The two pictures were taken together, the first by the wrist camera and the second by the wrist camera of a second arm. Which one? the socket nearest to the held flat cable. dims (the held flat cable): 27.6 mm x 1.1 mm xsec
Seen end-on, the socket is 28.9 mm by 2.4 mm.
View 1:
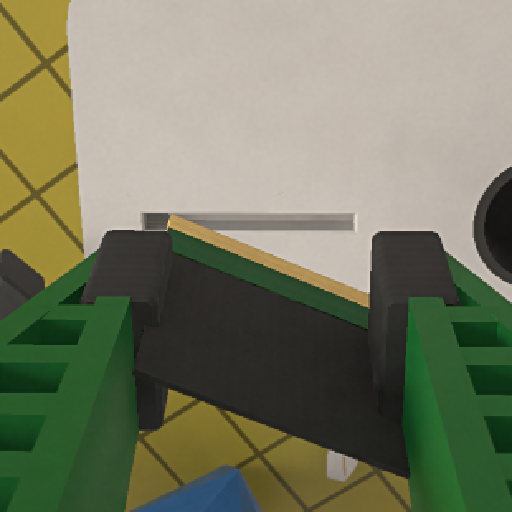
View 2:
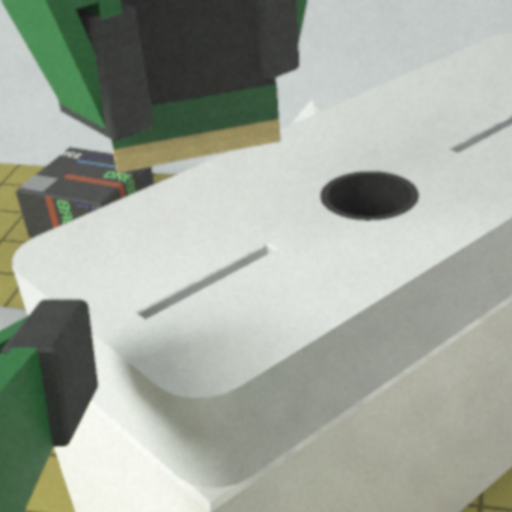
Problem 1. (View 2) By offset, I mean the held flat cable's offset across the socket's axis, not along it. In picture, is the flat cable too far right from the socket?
Yes

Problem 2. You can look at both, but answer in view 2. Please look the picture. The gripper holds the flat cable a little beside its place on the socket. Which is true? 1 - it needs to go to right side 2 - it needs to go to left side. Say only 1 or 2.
2

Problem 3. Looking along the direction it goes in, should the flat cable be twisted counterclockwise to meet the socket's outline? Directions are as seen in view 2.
Yes.

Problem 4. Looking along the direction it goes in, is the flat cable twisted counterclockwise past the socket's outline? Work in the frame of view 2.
No.

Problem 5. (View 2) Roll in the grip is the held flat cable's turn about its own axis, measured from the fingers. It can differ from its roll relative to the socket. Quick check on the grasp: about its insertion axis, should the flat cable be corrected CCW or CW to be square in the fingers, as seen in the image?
CCW

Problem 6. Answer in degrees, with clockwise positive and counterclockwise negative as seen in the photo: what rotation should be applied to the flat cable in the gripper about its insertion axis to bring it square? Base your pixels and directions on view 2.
-23.6°

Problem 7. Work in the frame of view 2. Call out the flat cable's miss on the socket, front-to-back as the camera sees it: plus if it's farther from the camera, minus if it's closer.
+5.2 mm

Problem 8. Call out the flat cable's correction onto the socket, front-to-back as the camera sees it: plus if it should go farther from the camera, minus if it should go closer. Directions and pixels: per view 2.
-5.2 mm
